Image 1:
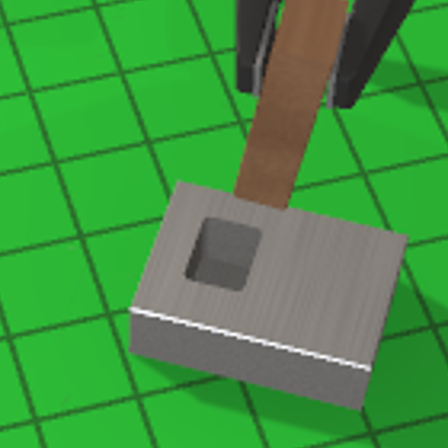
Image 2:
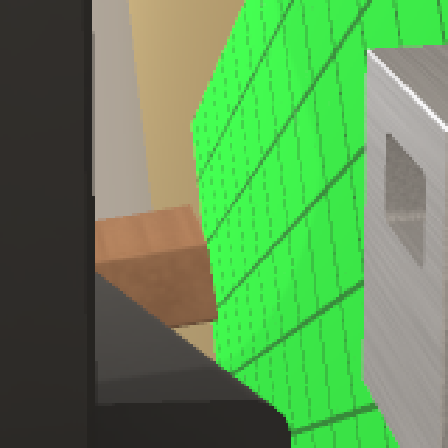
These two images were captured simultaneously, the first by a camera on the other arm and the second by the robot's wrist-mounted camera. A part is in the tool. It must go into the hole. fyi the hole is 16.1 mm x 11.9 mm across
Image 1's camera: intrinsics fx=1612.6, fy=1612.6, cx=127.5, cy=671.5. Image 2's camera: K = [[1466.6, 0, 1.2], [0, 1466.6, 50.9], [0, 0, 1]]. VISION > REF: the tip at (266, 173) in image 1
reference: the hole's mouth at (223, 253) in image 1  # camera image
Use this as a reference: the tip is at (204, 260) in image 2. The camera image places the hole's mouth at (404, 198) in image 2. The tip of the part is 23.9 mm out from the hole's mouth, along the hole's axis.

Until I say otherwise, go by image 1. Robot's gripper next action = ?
Swing the part's back end 7 deg to the left, pivoting on its tip. Twist it 3 deg clockwise, as seen from its back end. Shift the part 6.3 mm to the left and 1.1 mm away from the viewer. Then push it straight in.

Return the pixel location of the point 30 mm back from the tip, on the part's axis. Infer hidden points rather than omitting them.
(304, 48)

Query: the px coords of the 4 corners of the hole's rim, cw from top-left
(205, 215), (264, 229), (242, 293), (182, 278)

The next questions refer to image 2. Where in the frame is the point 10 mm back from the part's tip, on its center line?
(121, 274)

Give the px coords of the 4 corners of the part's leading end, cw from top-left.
(189, 203), (206, 241), (219, 322), (201, 278)

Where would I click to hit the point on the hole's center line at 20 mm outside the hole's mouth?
(235, 208)

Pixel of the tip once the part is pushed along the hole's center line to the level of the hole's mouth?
(403, 248)

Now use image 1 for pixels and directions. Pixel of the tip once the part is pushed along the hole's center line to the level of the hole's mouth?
(255, 261)

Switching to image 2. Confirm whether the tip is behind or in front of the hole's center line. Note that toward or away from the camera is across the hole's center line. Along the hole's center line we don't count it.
Behind

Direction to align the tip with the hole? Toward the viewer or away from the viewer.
Toward
